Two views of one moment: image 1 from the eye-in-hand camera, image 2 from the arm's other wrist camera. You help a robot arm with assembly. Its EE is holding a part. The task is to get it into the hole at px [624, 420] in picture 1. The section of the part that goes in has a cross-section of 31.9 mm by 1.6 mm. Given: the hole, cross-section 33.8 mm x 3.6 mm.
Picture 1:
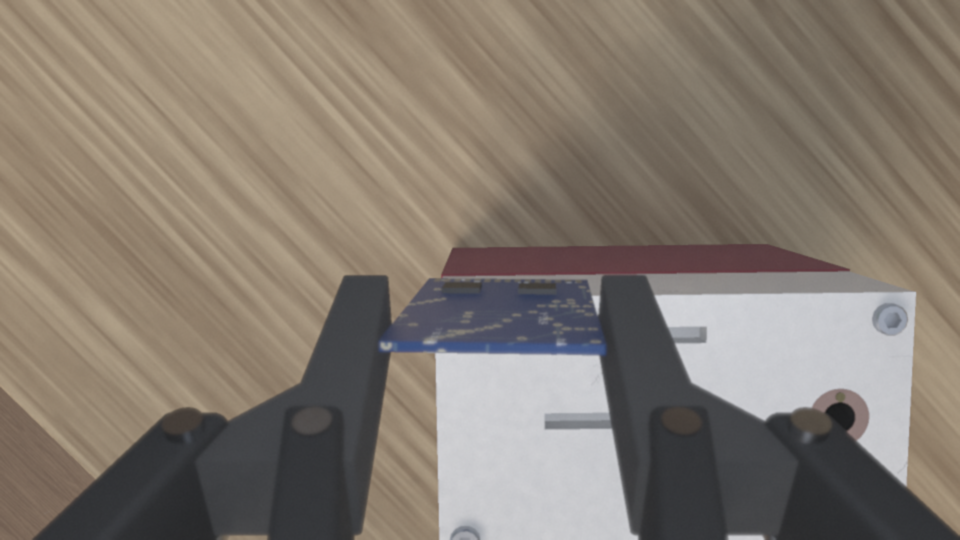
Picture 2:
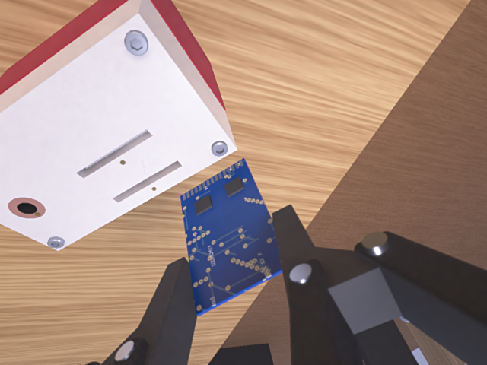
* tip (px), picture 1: [507, 282]
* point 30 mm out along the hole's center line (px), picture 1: [651, 472]
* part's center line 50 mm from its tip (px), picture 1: [492, 343]
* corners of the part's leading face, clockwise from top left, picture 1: [429, 277], [587, 279], [587, 287], [429, 285]
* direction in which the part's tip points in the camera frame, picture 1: [0.07, -0.15, 0.99]
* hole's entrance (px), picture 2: [113, 154]
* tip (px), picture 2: [212, 178]
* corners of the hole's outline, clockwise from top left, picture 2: [75, 173], [146, 128], [153, 135], [83, 178]
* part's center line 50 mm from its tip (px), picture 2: [241, 282]
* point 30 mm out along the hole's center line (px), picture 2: [102, 214]
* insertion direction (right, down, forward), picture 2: [-0.21, -0.67, 0.71]
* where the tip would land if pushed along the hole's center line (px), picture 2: [211, 172]
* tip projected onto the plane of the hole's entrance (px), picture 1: [507, 279]

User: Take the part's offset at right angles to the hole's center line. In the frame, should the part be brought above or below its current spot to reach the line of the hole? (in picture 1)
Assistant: Below

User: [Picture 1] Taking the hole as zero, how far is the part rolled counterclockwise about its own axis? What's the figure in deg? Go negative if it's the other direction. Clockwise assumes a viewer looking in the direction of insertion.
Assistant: -1

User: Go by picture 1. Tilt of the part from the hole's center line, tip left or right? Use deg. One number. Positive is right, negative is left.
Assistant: 4

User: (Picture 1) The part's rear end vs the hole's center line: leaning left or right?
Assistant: left

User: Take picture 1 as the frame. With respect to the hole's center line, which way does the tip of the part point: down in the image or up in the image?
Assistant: up

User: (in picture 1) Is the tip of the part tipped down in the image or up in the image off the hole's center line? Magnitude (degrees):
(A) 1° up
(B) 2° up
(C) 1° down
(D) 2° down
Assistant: B

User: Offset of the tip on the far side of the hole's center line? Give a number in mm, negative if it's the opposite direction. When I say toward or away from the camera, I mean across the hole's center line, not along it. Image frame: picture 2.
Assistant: 9

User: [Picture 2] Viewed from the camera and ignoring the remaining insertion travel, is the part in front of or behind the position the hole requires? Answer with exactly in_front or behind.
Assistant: behind
